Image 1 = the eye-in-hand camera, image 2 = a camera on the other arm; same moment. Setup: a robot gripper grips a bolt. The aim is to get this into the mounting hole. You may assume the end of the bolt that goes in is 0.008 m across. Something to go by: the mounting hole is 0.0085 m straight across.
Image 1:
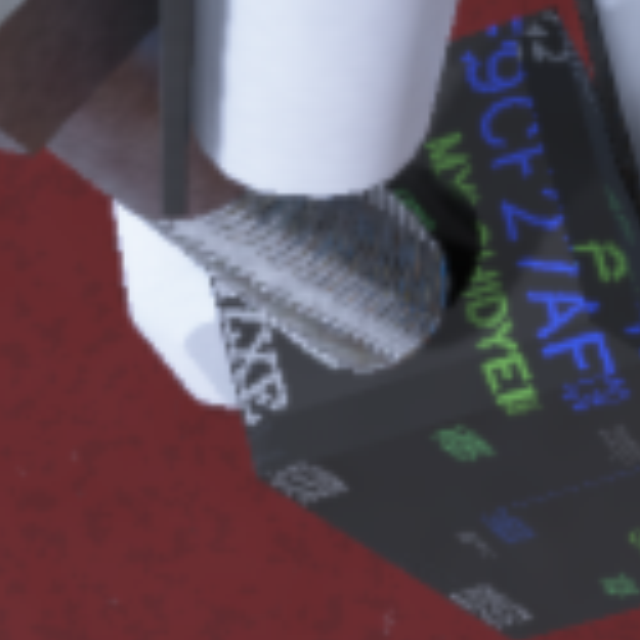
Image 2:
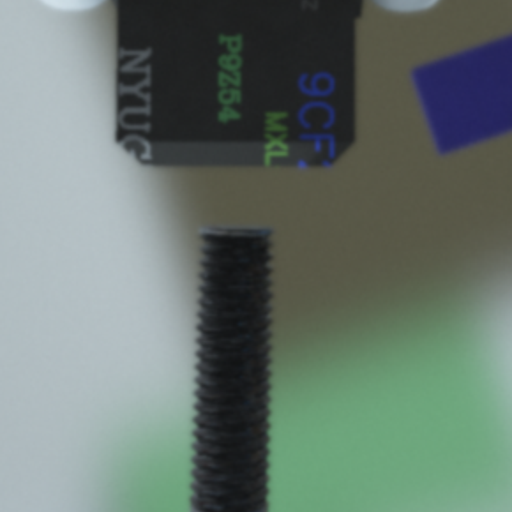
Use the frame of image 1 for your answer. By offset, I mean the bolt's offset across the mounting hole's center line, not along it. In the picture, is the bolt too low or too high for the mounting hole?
It's too low in the picture.
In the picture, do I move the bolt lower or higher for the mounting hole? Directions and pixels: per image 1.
Move it higher in the picture.
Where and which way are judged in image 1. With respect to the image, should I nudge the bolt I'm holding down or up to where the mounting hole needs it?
up
